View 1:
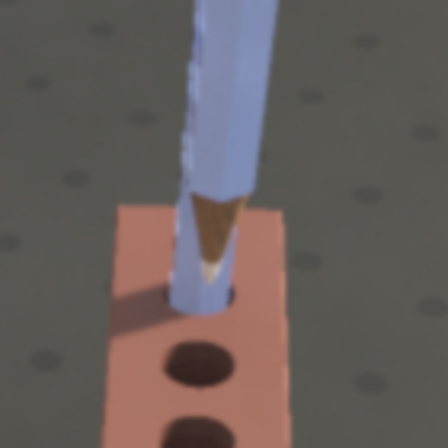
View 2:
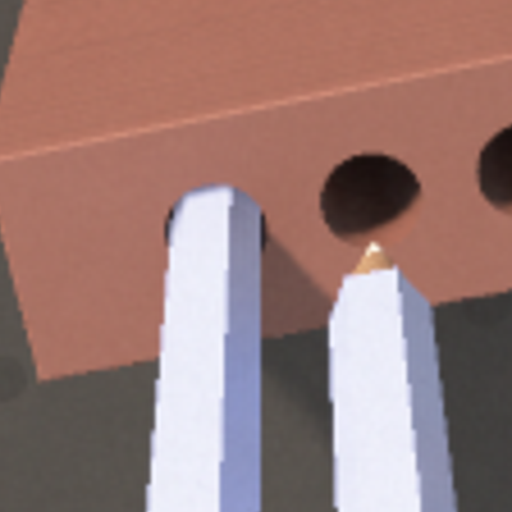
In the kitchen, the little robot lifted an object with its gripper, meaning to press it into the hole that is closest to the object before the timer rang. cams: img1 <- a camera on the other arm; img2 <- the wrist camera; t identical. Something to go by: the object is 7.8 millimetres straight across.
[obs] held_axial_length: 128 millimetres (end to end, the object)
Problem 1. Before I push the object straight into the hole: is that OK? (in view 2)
Yes. It's lined up and straight, so slide it straight in.
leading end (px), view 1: (209, 282)
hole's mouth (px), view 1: (198, 363)
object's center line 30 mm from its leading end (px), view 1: (237, 28)
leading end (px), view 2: (374, 249)
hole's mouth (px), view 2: (371, 201)
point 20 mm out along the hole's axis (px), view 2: (380, 293)
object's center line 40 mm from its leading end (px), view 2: (392, 472)
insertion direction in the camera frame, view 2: [-0.01, -0.35, 0.94]
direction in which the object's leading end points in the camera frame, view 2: [-0.01, -0.35, 0.94]
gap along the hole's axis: 11.3 mm
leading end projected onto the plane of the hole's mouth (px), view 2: (369, 198)
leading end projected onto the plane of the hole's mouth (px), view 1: (200, 363)
